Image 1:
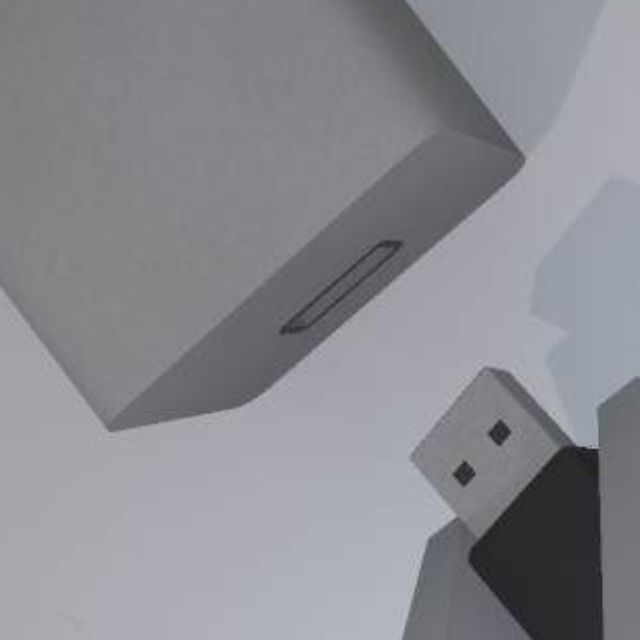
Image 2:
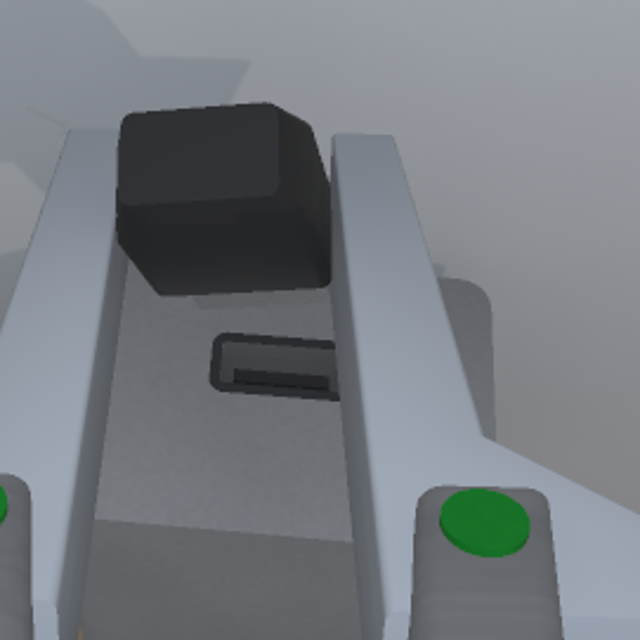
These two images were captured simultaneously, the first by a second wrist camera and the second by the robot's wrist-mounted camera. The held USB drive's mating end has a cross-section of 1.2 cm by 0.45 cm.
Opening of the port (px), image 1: (341, 287)
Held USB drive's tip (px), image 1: (457, 413)
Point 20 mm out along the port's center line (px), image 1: (464, 451)
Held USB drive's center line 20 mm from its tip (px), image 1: (590, 564)
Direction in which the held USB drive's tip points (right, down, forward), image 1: [-0.62, -0.70, 0.35]
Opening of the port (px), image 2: (282, 366)
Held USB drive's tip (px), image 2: (264, 283)
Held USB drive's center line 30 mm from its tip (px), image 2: (201, 159)
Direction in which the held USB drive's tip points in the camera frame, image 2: [0.20, 0.36, 0.91]
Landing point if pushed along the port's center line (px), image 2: (259, 377)
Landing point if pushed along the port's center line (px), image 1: (351, 273)

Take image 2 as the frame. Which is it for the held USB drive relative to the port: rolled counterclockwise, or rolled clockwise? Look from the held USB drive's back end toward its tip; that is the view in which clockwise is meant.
Counterclockwise

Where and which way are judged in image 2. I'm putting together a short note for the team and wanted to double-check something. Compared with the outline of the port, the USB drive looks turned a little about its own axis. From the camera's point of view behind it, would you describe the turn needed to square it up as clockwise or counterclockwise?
Clockwise

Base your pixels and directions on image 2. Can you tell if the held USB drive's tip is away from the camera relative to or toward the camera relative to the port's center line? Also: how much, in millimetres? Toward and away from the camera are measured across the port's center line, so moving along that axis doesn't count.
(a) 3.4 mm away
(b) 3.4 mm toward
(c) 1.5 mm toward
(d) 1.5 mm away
c

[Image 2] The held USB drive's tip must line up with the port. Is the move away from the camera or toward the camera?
Away

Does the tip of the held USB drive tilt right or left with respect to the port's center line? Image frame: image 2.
Right

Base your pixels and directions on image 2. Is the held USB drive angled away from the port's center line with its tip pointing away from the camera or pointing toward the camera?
Away

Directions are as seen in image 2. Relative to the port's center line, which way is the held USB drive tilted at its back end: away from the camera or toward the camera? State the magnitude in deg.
Toward, 17°

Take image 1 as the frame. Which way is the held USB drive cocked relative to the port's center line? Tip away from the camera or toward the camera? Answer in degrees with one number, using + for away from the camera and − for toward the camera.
19
